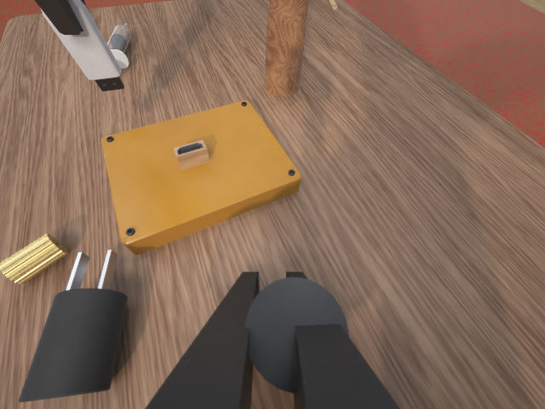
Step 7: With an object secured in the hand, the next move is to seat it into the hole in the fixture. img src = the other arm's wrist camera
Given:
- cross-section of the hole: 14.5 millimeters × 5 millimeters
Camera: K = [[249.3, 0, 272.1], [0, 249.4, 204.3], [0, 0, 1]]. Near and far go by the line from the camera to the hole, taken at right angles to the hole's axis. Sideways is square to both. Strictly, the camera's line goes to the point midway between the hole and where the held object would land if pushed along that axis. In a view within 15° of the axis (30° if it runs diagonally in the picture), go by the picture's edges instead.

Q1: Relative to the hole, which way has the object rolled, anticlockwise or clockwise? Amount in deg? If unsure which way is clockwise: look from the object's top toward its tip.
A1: 17.0° clockwise

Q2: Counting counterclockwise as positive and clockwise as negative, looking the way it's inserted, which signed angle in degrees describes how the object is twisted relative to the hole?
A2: -17.0°

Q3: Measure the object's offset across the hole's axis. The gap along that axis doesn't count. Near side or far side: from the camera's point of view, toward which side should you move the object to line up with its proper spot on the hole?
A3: Near side

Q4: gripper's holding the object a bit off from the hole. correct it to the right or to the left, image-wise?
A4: to the right

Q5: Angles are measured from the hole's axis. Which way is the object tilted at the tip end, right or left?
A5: Right

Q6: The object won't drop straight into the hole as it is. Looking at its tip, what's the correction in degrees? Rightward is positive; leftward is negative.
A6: -4.8°

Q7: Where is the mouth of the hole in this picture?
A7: (189, 148)

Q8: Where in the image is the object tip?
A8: (113, 88)

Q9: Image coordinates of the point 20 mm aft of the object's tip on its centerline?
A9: (94, 57)

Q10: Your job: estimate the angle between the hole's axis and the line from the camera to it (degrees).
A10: 47.5

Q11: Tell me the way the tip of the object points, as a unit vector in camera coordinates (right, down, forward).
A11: [0.03, 0.51, 0.86]

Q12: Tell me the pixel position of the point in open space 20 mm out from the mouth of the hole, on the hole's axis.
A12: (180, 119)

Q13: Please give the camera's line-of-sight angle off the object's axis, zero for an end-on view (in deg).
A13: 61.9

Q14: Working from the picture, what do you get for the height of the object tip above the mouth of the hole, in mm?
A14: 4.4

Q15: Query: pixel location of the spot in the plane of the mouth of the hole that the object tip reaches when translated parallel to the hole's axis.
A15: (117, 94)

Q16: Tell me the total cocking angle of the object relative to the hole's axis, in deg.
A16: 4.8
